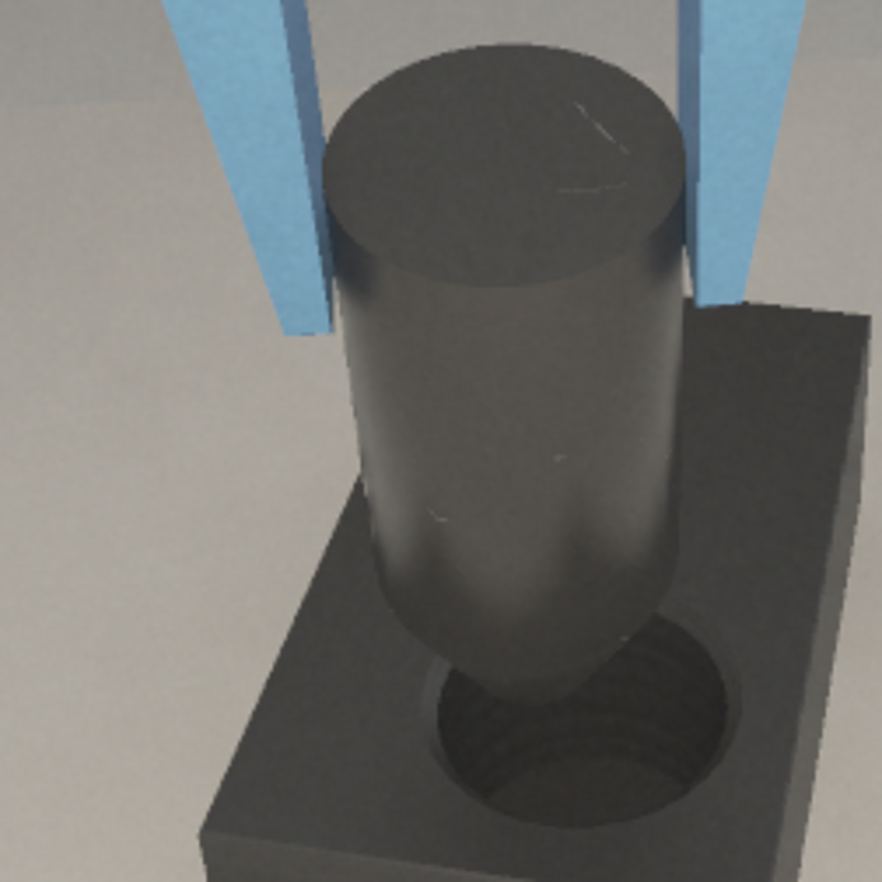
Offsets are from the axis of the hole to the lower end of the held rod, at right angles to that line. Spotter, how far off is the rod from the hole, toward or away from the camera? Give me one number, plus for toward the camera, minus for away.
-1 mm
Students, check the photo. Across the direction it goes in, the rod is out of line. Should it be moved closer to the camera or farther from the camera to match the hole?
Closer
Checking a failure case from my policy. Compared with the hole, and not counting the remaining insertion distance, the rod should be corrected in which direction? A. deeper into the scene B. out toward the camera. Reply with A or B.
B
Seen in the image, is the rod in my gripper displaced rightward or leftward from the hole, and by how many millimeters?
Leftward, 4 mm
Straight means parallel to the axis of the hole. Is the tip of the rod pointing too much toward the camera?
No
